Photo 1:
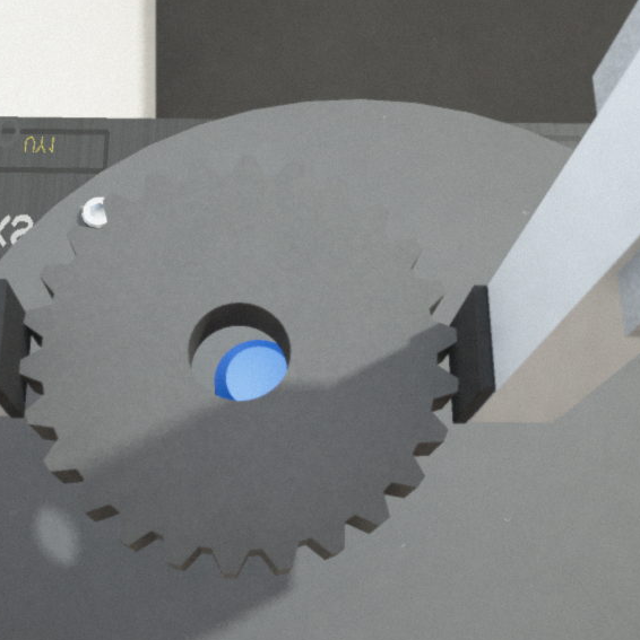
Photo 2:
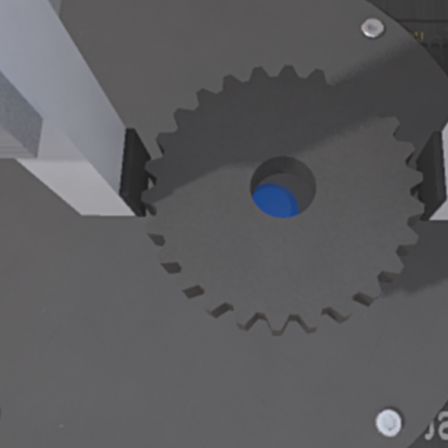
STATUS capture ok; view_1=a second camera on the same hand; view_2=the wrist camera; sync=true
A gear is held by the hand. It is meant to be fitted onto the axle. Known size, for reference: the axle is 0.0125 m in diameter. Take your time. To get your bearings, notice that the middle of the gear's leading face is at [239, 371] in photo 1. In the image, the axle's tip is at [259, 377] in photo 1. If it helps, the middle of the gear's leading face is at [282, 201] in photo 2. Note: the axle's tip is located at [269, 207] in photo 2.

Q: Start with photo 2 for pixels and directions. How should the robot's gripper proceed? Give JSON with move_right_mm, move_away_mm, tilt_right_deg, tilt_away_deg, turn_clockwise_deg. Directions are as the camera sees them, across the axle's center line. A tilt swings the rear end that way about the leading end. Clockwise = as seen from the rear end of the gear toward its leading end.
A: {"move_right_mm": -2.8, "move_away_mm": -0.2, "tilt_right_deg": 0, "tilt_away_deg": -2, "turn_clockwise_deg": 0}
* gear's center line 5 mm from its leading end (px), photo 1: [239, 360]
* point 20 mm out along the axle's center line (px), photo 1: [263, 323]
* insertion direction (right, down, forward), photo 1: [0.00, 0.30, 0.95]
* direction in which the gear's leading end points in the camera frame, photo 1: [0.00, 0.26, 0.96]
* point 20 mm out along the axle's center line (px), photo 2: [267, 175]
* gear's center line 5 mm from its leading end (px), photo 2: [283, 193]
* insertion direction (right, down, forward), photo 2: [0.00, 0.30, 0.95]
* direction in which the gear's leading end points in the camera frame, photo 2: [0.00, 0.34, 0.94]
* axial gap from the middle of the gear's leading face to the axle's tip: 3 mm
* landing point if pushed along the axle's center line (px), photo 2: [282, 206]
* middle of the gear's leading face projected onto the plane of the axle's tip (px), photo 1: [239, 379]

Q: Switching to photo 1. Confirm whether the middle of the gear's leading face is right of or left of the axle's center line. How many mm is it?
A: left, 3 mm
